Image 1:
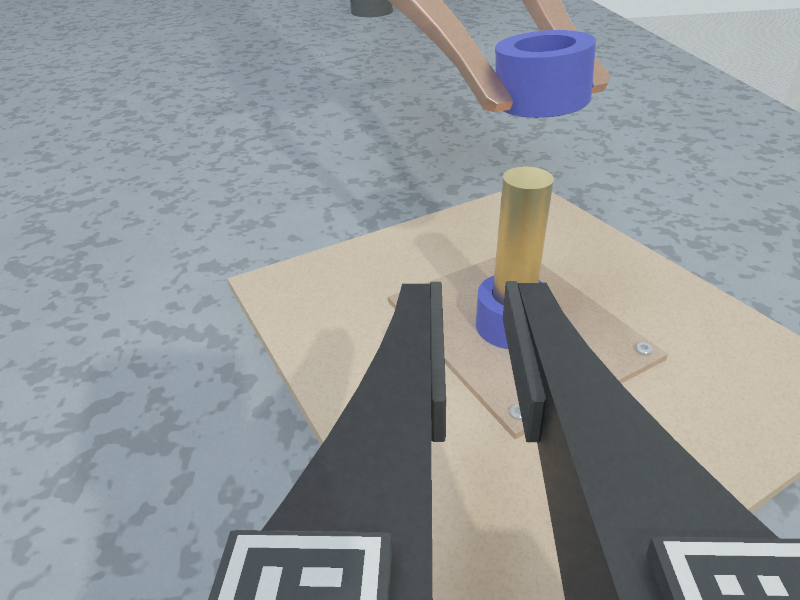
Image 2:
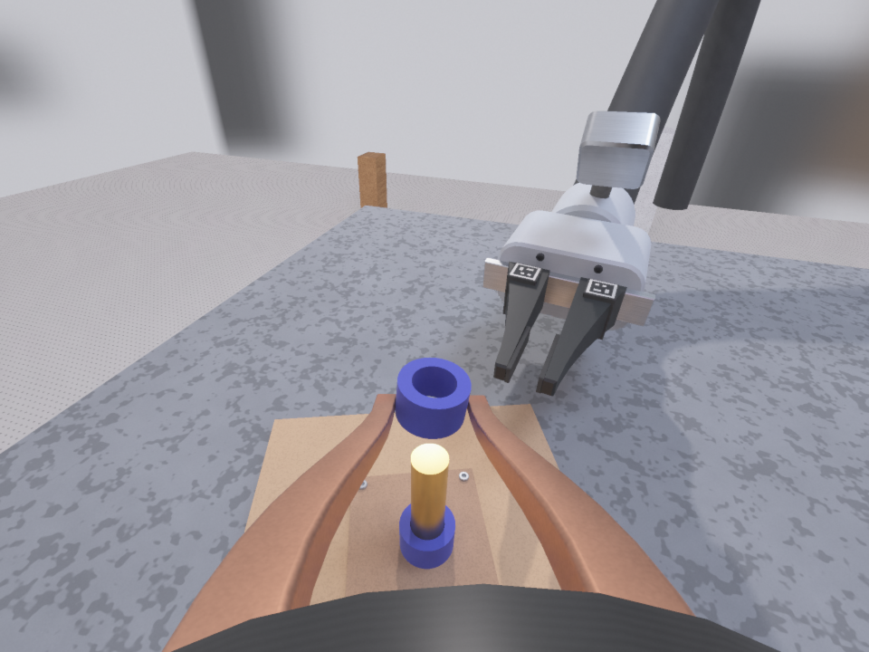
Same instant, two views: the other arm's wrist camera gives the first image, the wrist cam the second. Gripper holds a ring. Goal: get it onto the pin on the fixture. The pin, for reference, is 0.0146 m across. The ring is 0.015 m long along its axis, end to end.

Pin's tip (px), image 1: (528, 177)
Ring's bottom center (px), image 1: (542, 100)
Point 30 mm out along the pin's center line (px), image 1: (540, 72)
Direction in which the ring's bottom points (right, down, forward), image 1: [0.12, 0.79, 0.60]
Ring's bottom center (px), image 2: (430, 411)
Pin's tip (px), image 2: (430, 458)
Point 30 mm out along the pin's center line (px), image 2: (432, 400)
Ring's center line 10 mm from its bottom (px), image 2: (433, 391)
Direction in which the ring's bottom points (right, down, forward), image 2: [-0.11, 0.80, 0.60]
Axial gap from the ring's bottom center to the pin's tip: 23 mm
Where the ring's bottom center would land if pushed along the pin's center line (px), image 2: (428, 455)
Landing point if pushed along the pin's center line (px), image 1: (533, 179)
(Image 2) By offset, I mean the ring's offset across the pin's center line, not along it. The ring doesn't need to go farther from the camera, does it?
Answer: No, it doesn't.
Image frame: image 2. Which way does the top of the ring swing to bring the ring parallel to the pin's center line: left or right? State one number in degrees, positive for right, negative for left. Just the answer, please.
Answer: -4
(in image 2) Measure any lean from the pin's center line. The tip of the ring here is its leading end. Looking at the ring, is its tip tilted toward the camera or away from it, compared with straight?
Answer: away
